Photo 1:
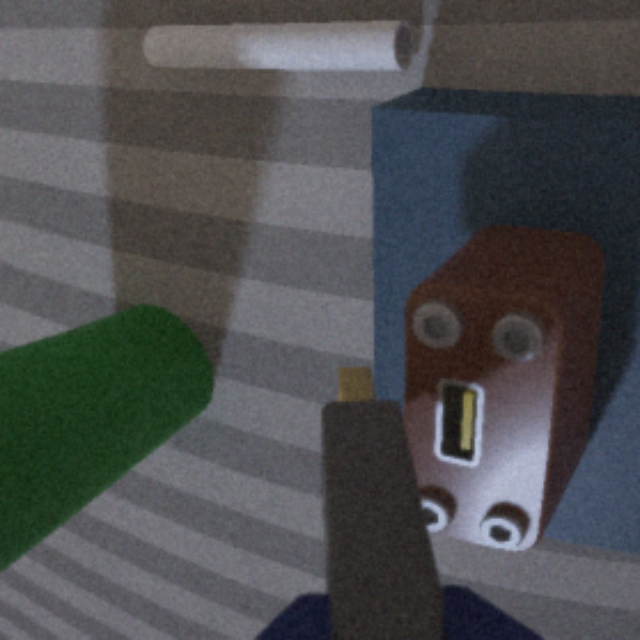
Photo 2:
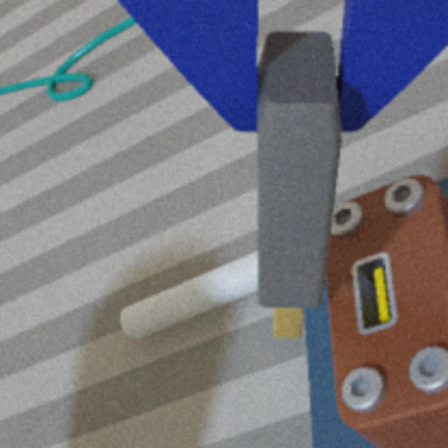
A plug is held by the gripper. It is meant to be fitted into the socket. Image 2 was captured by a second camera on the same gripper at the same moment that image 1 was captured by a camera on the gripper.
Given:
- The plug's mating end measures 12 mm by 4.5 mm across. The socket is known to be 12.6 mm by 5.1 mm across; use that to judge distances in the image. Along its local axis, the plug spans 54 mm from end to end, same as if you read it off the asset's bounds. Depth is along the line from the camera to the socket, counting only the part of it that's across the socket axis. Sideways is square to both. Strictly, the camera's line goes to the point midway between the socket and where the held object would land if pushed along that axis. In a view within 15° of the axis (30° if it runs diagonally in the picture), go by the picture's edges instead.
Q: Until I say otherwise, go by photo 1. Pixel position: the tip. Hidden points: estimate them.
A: [354, 400]
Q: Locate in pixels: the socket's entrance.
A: [458, 423]
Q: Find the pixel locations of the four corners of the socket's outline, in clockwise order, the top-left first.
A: [443, 382], [478, 389], [473, 462], [440, 454]
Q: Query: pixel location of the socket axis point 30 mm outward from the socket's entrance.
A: [353, 549]
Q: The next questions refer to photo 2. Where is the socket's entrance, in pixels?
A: [373, 292]
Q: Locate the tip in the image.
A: [286, 308]
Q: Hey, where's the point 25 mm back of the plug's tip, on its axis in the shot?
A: [291, 217]
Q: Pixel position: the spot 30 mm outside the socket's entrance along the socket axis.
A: [279, 194]
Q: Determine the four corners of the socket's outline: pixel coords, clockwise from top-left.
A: [356, 266], [383, 256], [392, 321], [363, 330]
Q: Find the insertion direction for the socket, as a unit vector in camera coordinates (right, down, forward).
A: [0.53, 0.49, 0.69]
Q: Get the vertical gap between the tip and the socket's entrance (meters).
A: 0.0022
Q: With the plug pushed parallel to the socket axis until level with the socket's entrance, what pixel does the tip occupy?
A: [293, 314]
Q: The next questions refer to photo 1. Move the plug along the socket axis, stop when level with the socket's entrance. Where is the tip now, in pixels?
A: [361, 394]
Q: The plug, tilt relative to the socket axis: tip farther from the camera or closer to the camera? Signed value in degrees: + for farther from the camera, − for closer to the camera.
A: +19
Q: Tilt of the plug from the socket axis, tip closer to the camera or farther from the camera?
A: Farther
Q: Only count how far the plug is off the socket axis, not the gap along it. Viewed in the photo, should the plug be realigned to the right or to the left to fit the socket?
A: Right
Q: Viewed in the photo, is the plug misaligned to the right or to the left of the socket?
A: Left
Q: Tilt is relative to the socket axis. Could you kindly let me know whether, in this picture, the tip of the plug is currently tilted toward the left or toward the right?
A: The tip is tilted toward the left.
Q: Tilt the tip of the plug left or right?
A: Right
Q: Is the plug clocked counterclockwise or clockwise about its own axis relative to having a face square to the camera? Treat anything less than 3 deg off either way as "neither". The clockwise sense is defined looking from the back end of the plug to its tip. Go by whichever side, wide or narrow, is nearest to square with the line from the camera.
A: Clockwise
